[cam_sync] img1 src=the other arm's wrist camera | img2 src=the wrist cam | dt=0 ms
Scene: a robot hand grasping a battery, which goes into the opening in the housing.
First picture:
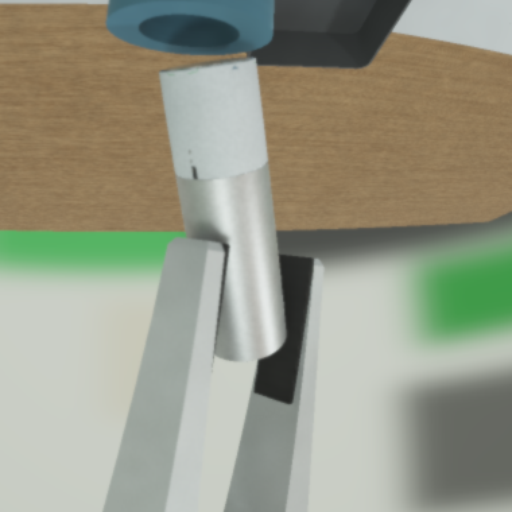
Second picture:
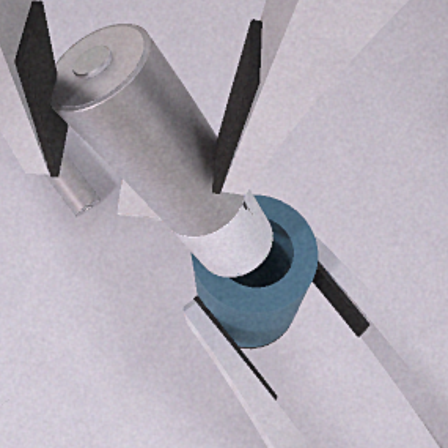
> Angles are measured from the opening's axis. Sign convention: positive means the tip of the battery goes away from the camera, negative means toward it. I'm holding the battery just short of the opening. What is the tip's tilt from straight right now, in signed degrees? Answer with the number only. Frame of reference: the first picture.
-17

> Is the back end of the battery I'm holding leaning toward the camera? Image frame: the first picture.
No.

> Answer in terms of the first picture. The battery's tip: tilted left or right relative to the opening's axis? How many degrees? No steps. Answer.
12 degrees left

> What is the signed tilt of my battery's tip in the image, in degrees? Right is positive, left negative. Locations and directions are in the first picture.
-12°

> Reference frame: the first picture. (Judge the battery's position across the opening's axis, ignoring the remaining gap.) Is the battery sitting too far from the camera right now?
Yes

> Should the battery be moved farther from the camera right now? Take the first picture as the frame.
No
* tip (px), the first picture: (206, 63)
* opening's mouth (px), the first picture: (189, 32)
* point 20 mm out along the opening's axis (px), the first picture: (181, 125)
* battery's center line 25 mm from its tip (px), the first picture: (222, 173)
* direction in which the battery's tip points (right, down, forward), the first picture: [-0.13, -0.95, -0.27]
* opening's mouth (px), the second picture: (255, 250)
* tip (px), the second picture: (235, 241)
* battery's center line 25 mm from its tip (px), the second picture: (198, 193)
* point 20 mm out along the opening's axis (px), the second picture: (259, 220)
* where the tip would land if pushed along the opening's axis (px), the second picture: (234, 249)
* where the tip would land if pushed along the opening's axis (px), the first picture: (208, 38)

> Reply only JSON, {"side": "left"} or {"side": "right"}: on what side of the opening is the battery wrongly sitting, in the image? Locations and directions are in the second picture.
{"side": "left"}
